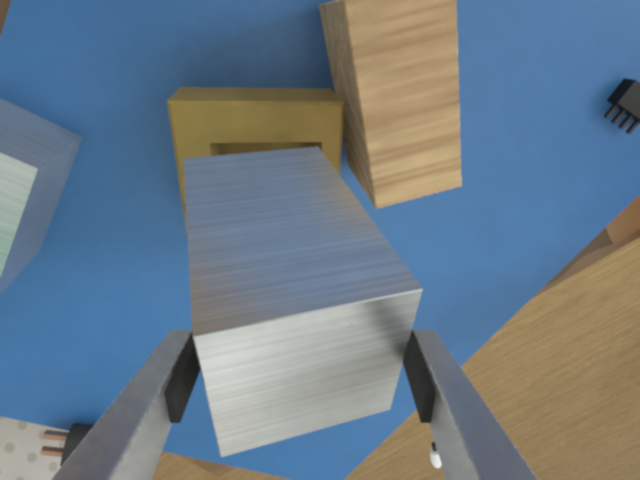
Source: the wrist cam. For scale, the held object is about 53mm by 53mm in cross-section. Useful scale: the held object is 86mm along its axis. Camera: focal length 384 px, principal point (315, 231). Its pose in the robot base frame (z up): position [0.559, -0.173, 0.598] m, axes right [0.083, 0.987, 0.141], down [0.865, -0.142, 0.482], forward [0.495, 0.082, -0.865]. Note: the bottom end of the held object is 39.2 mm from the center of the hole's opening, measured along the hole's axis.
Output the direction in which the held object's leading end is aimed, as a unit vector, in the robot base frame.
[-0.13, -0.14, -0.98]
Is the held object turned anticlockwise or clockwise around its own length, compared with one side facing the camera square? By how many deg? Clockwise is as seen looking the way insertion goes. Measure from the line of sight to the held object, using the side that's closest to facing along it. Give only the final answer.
clockwise, 12°
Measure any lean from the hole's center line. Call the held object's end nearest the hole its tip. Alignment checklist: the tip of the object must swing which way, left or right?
right
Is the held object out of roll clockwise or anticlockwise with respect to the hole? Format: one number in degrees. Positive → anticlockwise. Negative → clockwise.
1
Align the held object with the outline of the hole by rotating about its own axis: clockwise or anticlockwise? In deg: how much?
clockwise, 1°
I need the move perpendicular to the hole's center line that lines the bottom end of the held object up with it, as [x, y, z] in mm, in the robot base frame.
[10.7, 4.8, 0.0]
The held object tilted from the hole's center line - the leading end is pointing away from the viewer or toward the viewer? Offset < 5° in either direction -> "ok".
toward
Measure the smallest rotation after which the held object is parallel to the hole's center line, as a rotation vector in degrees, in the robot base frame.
[8, -8, 0]
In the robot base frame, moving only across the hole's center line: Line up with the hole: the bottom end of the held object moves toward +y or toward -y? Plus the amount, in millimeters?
+y, 4.8 mm
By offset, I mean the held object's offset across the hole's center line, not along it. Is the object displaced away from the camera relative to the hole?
No
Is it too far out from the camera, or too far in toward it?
Too far in toward the camera, 10.2 mm.
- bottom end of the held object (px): (257, 208)
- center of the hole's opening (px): (268, 193)
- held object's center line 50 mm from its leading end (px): (282, 286)
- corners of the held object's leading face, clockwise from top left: (183, 158), (318, 146), (313, 247), (202, 265)
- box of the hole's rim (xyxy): [209, 141, 322, 241]
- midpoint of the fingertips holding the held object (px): (303, 340)
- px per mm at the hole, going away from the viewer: 1.7
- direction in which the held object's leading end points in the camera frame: [-0.29, -0.57, 0.77]
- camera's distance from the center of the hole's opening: 20.9 cm
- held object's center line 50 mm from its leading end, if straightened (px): (259, 275)
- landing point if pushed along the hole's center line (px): (256, 176)
